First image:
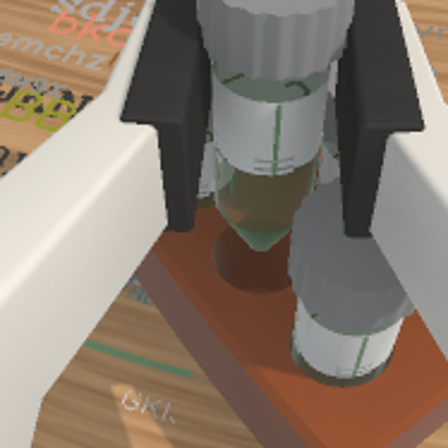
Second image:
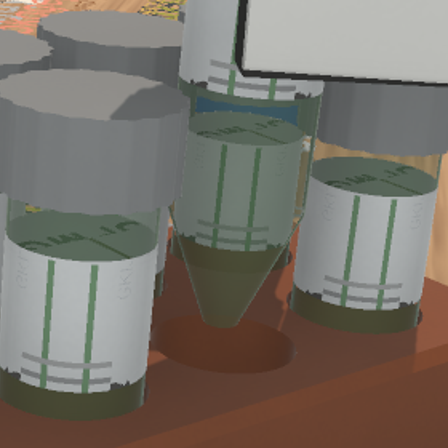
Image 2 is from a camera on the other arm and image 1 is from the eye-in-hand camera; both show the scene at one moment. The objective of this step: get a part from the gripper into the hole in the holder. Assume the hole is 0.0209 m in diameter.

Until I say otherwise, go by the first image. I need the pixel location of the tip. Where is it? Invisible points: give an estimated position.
[260, 242]
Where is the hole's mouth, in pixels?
[260, 254]
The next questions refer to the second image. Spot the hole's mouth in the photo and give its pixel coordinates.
[223, 342]
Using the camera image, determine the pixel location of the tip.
[220, 321]
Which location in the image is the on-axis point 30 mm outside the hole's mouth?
[245, 140]
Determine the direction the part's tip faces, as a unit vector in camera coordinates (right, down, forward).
[-0.10, 0.94, 0.31]
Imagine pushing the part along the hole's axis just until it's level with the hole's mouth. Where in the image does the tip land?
[217, 342]
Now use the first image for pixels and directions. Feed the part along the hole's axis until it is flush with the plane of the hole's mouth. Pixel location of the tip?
[260, 251]
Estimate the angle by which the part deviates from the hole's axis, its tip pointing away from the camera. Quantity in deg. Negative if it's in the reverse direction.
1
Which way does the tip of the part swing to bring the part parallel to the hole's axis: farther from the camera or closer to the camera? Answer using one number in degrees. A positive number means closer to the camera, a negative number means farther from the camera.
1
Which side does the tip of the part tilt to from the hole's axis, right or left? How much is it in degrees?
1° left
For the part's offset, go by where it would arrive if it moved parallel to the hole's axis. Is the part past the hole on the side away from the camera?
Yes
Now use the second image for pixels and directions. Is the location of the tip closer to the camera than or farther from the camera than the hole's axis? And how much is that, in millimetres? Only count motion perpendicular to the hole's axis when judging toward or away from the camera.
0 mm
